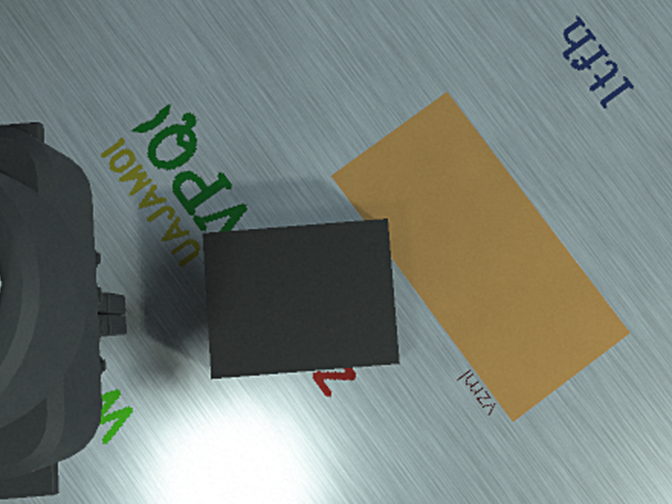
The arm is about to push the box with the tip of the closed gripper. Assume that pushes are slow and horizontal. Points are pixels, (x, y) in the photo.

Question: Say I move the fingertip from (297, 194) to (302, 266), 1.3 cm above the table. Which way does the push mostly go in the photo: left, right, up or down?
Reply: down

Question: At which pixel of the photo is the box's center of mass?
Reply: (303, 299)

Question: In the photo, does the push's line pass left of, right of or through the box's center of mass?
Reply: Through it

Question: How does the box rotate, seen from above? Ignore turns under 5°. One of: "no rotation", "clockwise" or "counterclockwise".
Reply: no rotation
